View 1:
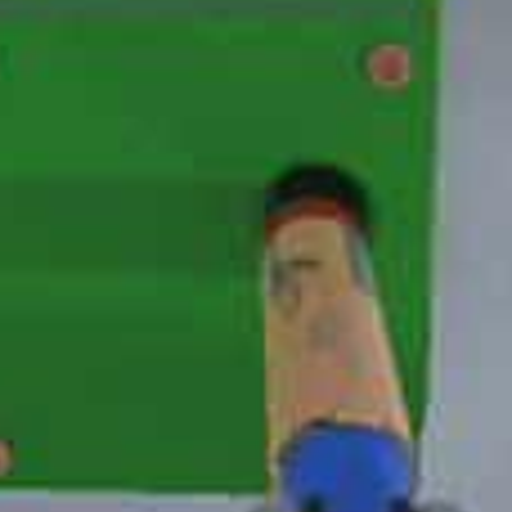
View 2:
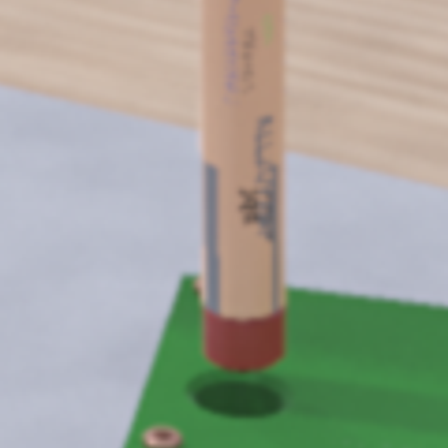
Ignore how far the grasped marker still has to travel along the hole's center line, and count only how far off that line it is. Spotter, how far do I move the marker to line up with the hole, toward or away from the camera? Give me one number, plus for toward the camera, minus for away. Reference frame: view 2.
+1.8 mm
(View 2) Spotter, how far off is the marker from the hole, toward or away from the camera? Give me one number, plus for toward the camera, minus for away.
-1.8 mm
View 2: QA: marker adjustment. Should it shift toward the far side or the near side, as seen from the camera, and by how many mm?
Near side, 1.8 mm
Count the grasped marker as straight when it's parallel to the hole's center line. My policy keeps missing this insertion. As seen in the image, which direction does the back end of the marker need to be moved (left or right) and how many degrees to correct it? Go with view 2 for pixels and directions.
Right, 5 degrees
